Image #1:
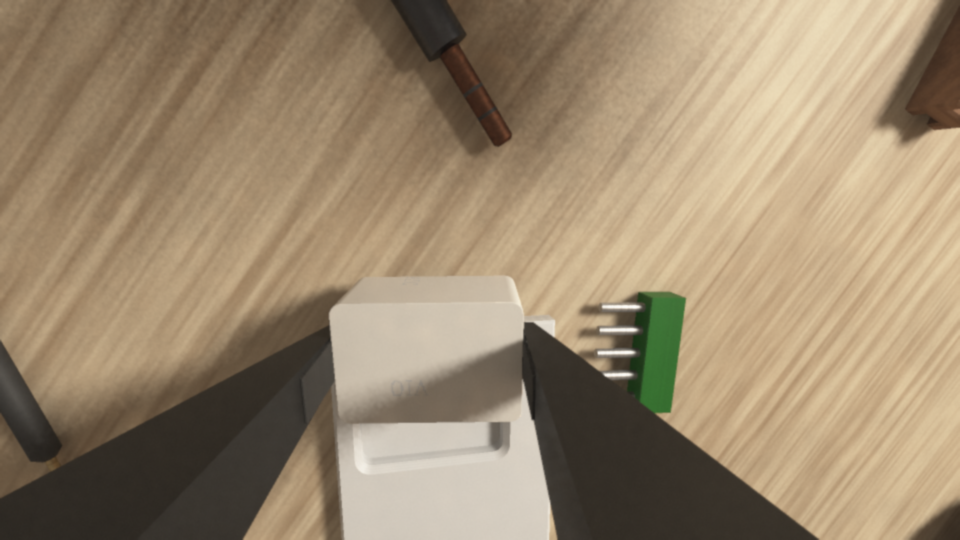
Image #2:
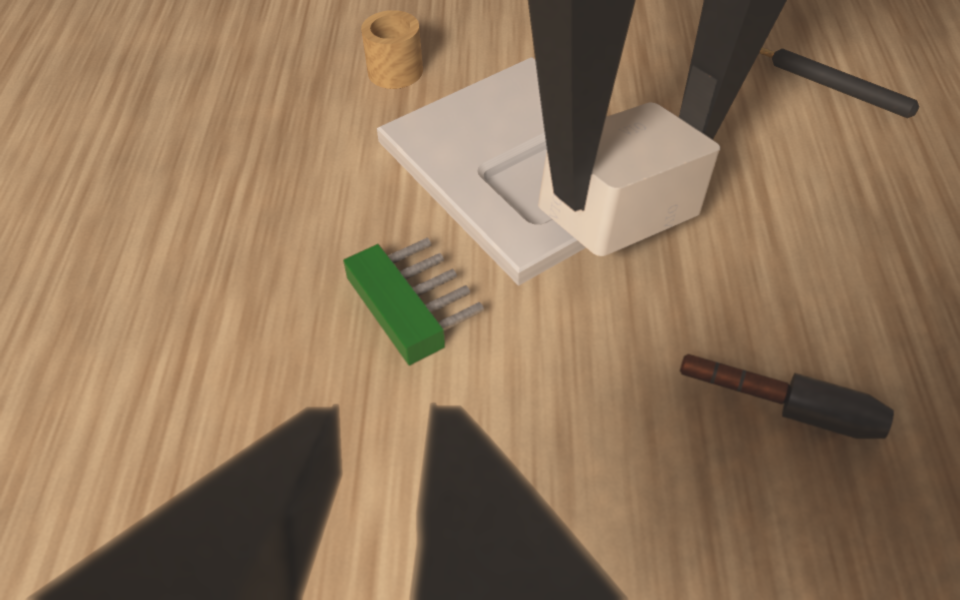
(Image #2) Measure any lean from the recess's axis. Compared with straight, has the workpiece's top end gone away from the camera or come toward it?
Away

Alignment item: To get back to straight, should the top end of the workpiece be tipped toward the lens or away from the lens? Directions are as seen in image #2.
The top end should be tipped 9° toward the lens.

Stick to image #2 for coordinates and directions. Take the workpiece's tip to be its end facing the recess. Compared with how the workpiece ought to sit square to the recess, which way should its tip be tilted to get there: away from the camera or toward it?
Away from the camera

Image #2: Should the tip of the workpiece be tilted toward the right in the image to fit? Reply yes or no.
yes

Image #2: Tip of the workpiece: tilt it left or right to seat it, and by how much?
Right by 5°

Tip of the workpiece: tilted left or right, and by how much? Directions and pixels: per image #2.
Left by 5°

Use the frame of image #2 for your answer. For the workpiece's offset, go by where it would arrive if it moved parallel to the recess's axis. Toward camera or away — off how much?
23 mm toward the camera.

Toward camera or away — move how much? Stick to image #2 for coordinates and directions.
23 mm away from the camera.

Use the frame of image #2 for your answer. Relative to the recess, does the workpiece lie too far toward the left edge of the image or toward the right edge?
It lies too far toward the right edge.

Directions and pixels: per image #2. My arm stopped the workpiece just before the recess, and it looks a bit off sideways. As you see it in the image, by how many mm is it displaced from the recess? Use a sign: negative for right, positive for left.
-20 mm

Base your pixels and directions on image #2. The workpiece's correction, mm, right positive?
-20 mm
